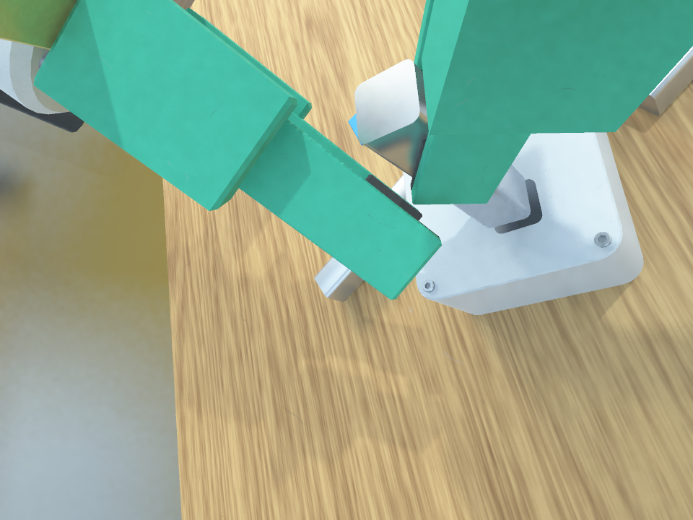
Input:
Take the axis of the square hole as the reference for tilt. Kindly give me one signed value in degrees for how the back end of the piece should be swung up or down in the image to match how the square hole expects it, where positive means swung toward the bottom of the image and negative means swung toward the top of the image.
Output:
-2.0°
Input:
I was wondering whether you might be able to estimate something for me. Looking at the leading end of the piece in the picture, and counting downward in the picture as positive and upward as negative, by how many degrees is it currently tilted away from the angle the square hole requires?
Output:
-2.0°
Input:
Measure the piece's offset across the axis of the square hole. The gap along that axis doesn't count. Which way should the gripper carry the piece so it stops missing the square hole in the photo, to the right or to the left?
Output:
It should carry it to the right.
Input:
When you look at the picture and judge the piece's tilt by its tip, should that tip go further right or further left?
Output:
The tip should go further right.
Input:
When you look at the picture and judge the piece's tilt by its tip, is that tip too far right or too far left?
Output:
The tip is too far left.
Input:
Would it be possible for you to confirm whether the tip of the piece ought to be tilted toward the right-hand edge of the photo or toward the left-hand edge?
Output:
It ought to be tilted toward the right-hand edge.
